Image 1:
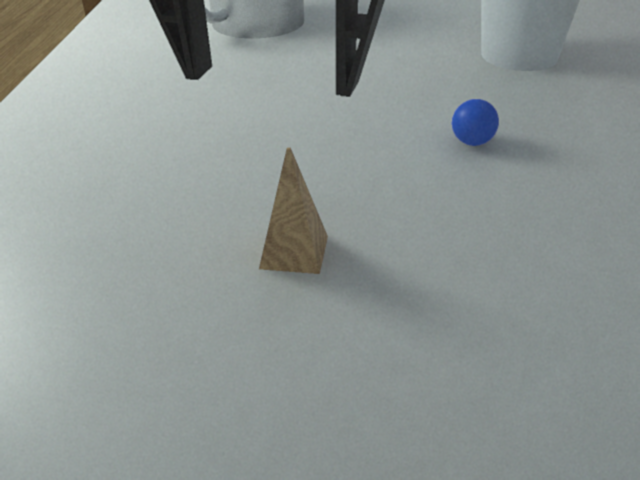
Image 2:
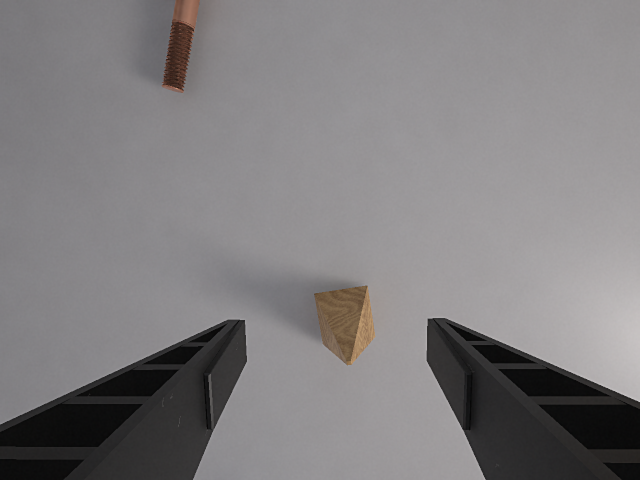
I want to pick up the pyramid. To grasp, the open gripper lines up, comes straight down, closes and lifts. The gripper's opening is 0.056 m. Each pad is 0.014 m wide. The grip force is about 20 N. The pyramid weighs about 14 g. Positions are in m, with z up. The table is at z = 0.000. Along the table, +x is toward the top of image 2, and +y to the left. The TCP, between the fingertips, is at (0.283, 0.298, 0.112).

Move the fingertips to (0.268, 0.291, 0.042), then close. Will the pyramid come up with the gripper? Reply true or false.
false

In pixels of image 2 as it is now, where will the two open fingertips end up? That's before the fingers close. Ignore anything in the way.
(291, 312) and (405, 311)

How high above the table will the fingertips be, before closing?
0.042 m

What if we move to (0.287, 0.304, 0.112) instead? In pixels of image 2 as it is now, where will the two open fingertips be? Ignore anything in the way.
(225, 327) and (406, 326)

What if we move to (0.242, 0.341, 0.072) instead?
(169, 392) and (298, 392)

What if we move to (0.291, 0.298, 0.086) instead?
(260, 291) and (411, 289)

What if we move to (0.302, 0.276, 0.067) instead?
(318, 253) and (454, 251)

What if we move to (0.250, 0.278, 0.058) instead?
(315, 362) and (439, 362)

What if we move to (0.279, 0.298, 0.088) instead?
(260, 324) and (410, 323)
